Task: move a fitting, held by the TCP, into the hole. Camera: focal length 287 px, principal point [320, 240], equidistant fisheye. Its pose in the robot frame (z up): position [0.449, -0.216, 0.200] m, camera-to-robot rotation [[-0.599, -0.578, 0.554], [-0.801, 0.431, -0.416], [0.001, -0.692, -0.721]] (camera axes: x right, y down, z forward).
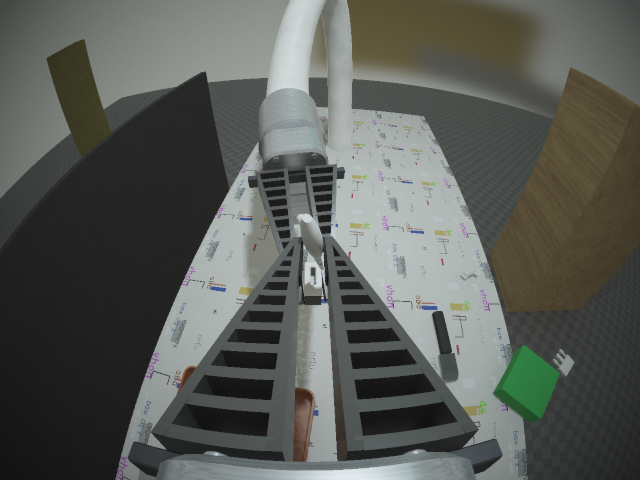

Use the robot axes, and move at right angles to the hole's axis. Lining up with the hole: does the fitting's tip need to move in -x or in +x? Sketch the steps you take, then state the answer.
Move right ≈ -3.4 mm, along [-0.60, -0.80, -0.02]
Move away from the camera ≈ 3.3 mm, along [0.80, -0.59, 0.11]
x: -3.4 × -0.6 + 3.3 × 0.8 = 4.7 mm
=> +x

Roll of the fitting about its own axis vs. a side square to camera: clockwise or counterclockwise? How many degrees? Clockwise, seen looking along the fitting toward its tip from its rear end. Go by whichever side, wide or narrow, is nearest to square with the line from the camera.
Counterclockwise, 14 deg

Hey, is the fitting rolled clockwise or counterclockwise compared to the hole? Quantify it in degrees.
Counterclockwise, 25 deg

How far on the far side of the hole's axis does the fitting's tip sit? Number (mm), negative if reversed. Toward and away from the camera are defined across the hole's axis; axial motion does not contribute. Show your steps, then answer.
Tip at [318, 263], hole at [313, 275]
Gap along the axis ≈ 19.3 mm
Pushed straight in, it lands at [318, 280]
Its miss has a component of 4.5 px toward the camera
Scale that way ≈ 1.35 px/mm
Offset = 4.5 / 1.35 = 3.3 mm
=> -3.3

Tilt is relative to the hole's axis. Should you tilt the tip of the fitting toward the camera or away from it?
away

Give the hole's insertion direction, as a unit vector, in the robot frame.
[0.10, -0.05, -0.99]

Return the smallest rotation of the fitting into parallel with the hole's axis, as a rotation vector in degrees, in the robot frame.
[4, -11, 1]

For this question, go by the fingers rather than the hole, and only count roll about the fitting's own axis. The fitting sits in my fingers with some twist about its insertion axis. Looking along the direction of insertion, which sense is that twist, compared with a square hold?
Counterclockwise
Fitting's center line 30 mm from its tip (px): [309, 226]
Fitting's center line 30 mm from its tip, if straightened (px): [319, 230]
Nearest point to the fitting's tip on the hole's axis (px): [312, 258]
